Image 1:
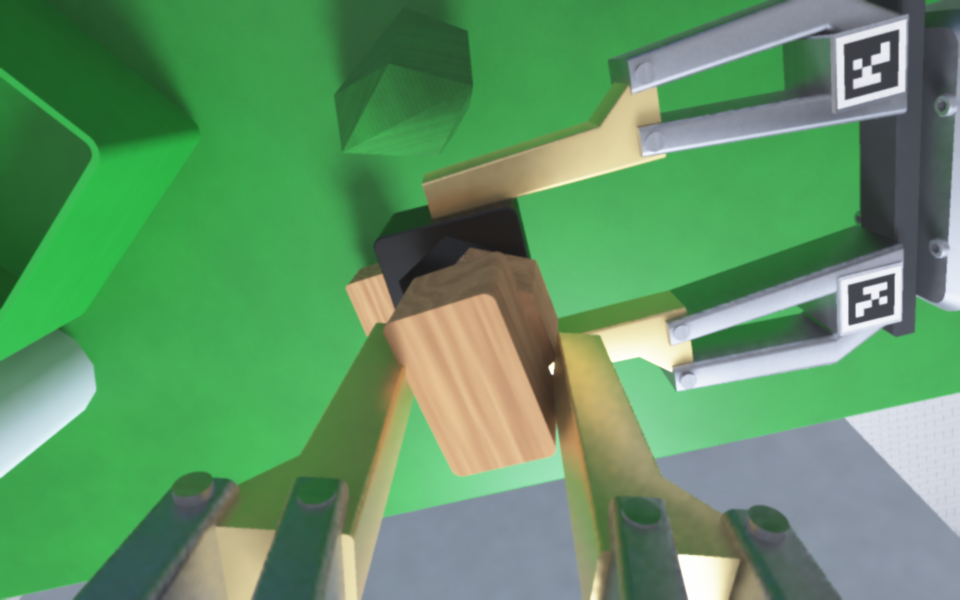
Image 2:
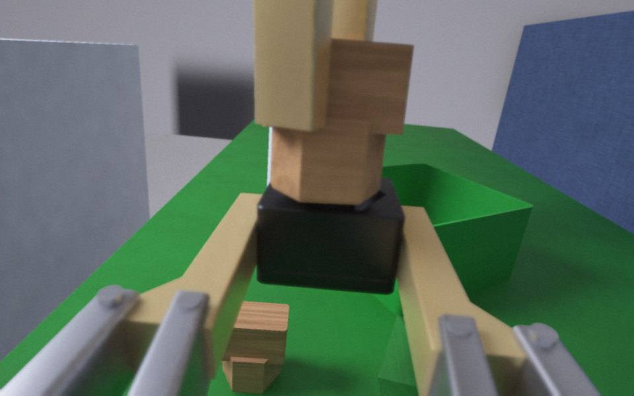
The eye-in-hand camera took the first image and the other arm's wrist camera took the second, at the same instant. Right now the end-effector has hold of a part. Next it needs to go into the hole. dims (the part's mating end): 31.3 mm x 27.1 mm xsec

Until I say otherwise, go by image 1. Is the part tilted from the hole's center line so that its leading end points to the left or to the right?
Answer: right
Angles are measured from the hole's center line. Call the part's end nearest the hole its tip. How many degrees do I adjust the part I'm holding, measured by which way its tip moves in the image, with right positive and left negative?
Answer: -5°
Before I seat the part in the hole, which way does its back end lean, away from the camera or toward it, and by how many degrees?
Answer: Away from the camera, by 2 degrees.
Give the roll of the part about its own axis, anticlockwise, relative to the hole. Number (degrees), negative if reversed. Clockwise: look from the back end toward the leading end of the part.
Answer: 7
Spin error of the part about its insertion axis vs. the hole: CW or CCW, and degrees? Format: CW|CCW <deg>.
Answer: CCW 7
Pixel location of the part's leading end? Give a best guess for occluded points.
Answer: [494, 303]
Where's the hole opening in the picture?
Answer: [463, 298]
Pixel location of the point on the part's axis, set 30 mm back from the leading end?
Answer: [478, 367]
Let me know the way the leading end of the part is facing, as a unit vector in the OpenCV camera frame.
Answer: [0.13, -0.41, 0.90]
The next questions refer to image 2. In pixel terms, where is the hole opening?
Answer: [332, 190]
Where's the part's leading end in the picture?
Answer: [325, 190]
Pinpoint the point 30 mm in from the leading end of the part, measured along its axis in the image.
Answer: [333, 80]
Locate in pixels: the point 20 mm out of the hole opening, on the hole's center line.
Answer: [337, 124]
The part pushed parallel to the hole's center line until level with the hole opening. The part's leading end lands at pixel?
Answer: [324, 198]
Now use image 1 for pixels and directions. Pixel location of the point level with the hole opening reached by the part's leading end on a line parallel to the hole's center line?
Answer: [494, 299]
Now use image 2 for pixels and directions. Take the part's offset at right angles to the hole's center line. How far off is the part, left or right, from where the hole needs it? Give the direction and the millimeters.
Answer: 2.0 mm left
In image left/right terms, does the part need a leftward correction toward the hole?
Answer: No
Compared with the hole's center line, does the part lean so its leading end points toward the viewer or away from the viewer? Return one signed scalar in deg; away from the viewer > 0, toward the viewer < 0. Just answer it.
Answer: -5
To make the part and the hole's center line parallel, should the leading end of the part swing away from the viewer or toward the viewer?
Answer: away
